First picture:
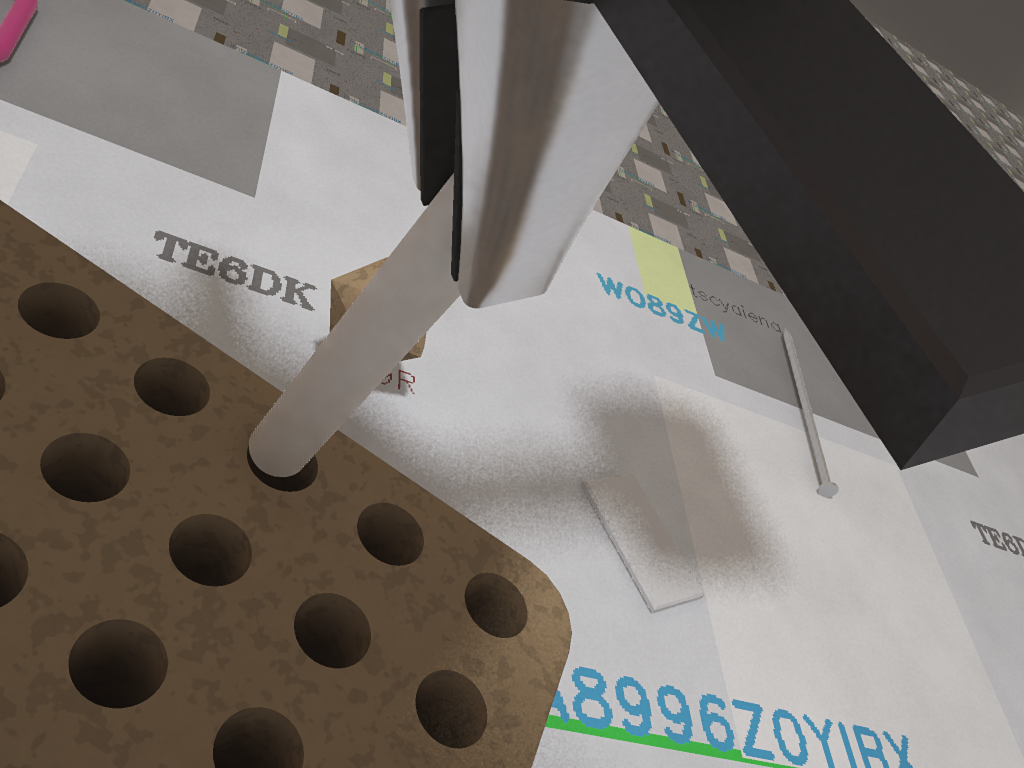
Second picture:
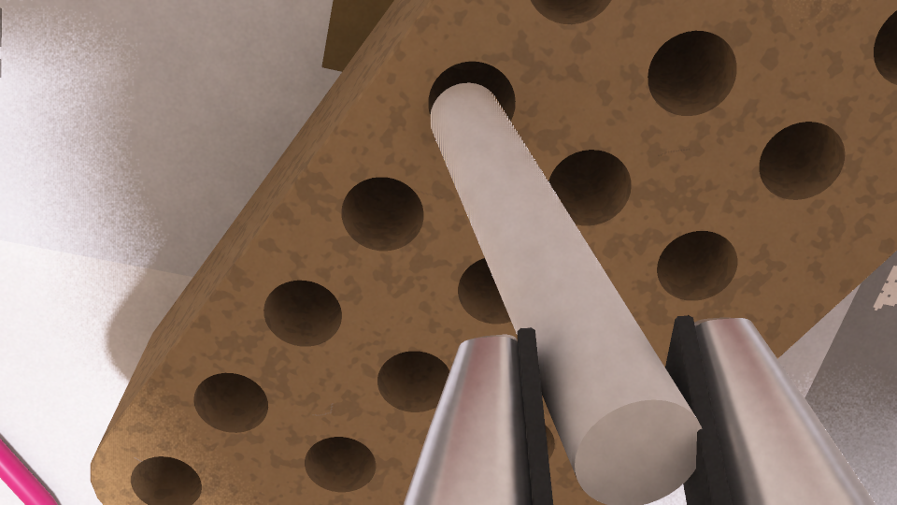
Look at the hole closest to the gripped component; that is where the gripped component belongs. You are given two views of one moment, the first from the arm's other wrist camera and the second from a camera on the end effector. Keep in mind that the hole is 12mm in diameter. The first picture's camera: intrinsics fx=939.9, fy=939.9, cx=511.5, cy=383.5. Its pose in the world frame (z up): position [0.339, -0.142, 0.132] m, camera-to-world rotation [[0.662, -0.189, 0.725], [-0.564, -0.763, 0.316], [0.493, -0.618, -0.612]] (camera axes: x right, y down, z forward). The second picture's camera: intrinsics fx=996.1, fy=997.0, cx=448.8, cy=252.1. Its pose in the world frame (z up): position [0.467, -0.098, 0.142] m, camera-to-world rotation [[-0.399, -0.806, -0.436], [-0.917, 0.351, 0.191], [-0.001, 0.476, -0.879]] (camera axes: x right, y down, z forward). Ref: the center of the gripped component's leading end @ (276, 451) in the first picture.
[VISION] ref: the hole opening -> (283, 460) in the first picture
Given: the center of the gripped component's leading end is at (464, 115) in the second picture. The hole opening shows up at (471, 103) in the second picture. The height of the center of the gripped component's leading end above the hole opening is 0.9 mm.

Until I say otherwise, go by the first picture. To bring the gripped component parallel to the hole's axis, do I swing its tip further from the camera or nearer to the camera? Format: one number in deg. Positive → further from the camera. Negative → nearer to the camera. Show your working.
Tip at (276, 451)
50 mm back along its center line: (421, 279)
If it were straight, that would be at (407, 229)
The difference has a component of 30.3 px nearer to the camera
At about 4.48 px/mm, that's 30.3 / 4.48 = 6.8 mm
Its back end leans asin(6.8 / 50) = 8° that way, so its tip points further from the camera
Final answer: -8
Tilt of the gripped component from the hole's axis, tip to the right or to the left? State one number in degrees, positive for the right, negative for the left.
-5
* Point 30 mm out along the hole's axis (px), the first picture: (355, 341)
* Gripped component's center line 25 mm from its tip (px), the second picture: (502, 189)
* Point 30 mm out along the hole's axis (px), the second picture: (477, 197)
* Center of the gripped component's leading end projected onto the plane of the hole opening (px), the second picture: (464, 112)
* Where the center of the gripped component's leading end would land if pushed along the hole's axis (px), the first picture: (274, 454)
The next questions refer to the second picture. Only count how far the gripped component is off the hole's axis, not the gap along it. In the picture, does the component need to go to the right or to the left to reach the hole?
It needs to go to the right.
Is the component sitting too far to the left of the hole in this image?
Yes
